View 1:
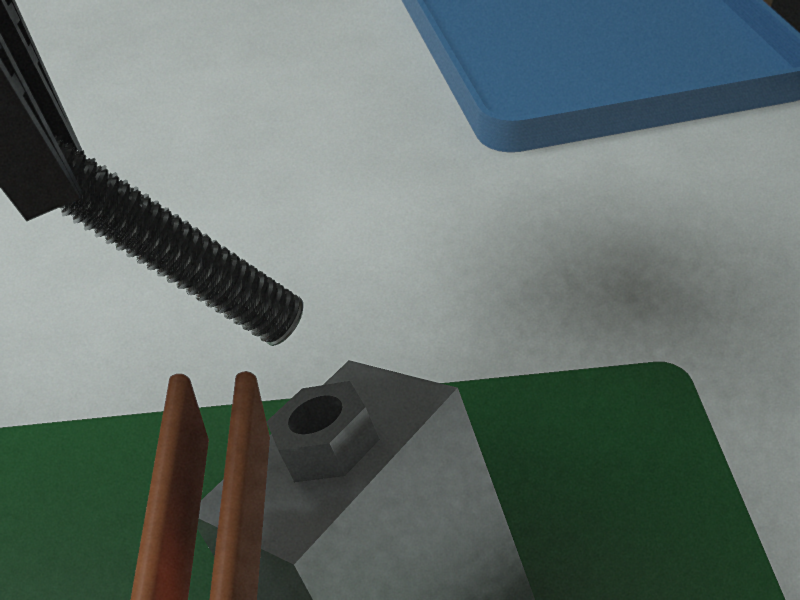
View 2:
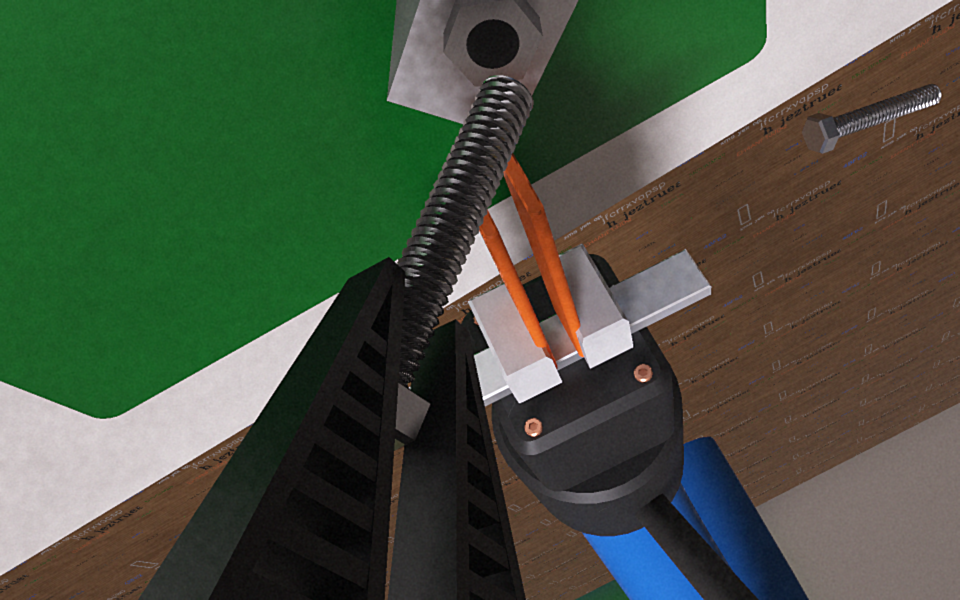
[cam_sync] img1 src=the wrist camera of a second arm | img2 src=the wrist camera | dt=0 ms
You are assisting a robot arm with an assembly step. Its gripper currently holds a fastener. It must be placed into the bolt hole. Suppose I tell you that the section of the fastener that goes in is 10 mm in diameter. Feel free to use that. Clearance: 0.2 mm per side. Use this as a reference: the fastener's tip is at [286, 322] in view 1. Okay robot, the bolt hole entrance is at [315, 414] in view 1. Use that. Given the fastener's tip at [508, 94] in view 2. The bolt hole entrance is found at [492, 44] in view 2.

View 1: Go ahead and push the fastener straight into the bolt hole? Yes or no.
No. Swing the fastener's rear end 29° right, pivoting on its tip. Shift the fastener 2.2 mm left. Then slide it straight in.
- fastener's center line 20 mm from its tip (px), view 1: [190, 259]
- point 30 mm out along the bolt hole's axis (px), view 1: [250, 277]
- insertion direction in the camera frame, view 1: [0.31, 0.81, 0.50]
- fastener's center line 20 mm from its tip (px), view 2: [467, 184]
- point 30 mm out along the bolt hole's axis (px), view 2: [500, 134]
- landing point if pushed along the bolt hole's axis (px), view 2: [502, 38]
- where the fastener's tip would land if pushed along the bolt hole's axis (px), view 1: [326, 409]
